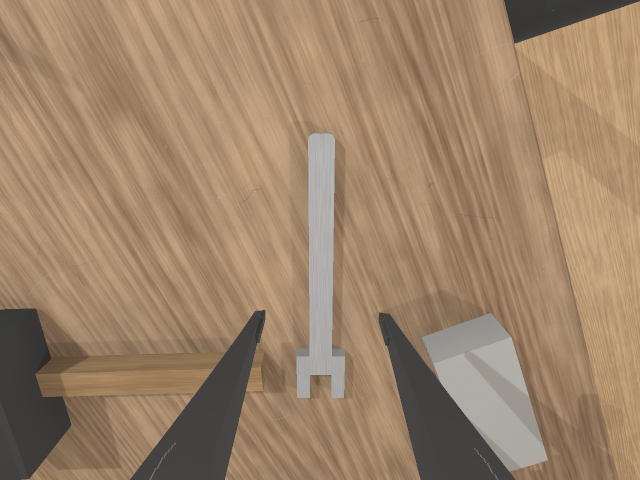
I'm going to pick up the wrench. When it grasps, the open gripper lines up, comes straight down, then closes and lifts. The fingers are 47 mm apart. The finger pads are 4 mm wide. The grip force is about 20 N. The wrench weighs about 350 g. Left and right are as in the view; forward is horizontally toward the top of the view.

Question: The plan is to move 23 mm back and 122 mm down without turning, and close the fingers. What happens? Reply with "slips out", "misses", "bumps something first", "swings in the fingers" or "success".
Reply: success
